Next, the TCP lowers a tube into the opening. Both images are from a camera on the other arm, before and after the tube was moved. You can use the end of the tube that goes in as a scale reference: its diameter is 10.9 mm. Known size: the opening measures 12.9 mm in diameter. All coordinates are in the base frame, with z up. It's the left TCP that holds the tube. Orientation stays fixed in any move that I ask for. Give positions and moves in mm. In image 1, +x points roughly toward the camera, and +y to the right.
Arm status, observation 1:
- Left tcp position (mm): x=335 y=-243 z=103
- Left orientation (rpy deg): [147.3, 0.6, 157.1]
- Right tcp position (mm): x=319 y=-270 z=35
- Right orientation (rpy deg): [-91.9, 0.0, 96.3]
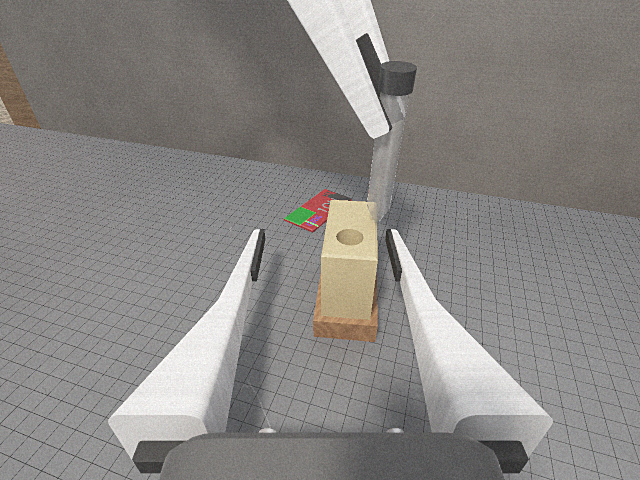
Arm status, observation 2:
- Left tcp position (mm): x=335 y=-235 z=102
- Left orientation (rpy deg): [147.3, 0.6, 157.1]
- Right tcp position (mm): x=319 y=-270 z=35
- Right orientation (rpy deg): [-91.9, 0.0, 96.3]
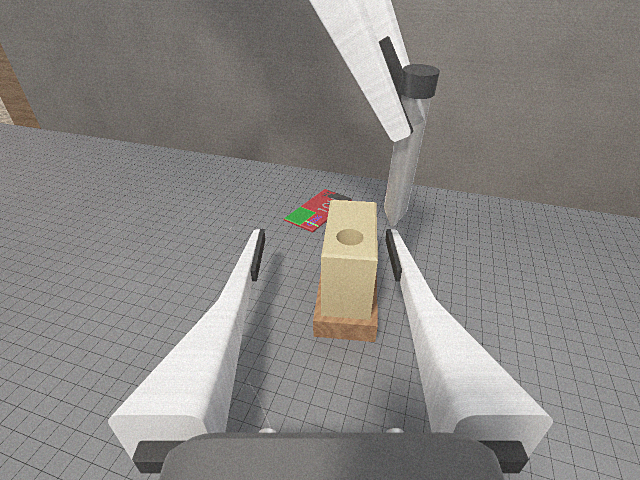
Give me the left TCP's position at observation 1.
x=335 y=-243 z=103
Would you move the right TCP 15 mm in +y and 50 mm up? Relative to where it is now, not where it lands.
x=0 y=15 z=50
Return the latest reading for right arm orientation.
[-91.9, 0.0, 96.3]
